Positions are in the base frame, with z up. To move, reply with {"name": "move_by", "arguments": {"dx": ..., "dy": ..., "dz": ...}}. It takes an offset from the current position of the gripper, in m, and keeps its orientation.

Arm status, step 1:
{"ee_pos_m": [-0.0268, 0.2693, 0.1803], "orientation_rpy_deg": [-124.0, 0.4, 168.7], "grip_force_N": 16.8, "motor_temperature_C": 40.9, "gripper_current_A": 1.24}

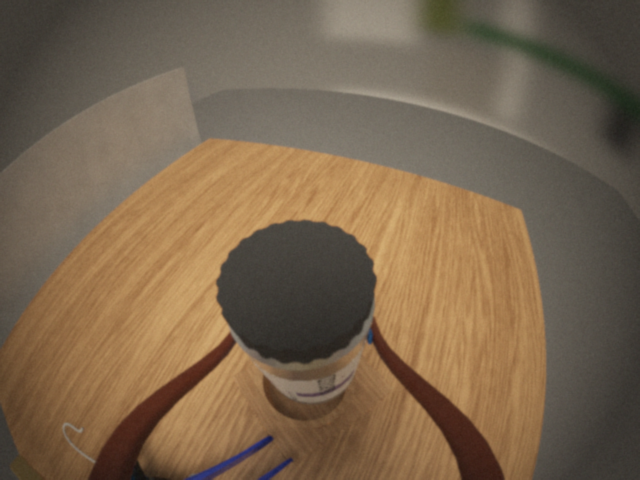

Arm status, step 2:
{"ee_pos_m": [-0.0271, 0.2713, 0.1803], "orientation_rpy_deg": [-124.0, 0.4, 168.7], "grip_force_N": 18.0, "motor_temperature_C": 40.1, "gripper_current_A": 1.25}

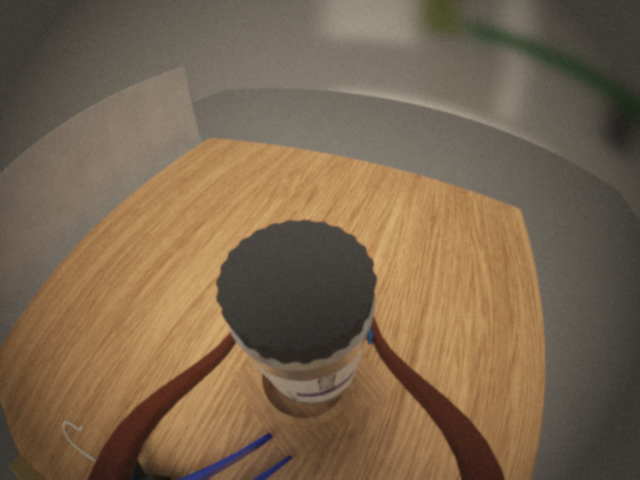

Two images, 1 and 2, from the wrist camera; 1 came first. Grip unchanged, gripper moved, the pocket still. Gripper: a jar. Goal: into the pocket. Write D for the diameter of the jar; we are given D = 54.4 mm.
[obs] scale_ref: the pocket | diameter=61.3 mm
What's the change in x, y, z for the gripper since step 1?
[-0.0003, 0.0020, 0.0000]
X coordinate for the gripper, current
-0.0271
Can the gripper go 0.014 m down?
{"name": "move_by", "arguments": {"dx": 0.0000, "dy": 0.0000, "dz": -0.0140}}
